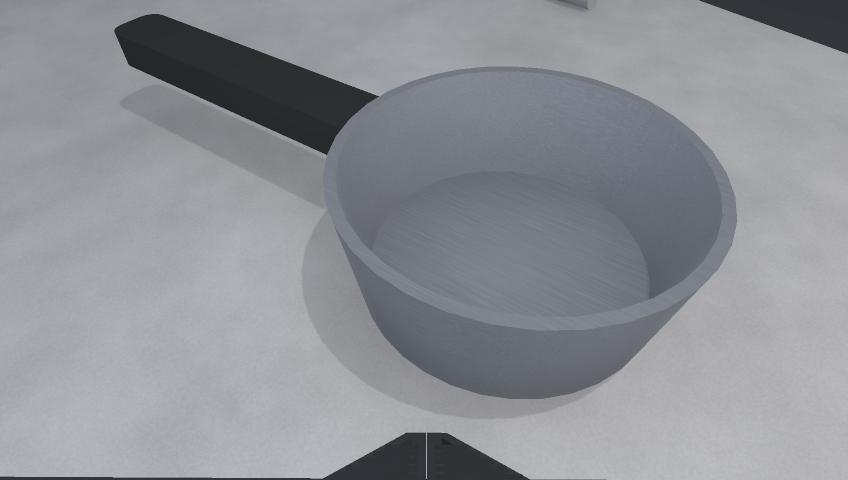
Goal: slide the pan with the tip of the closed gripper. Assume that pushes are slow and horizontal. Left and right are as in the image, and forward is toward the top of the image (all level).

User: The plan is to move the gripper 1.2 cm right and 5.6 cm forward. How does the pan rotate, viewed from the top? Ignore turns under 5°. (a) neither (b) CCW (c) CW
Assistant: a
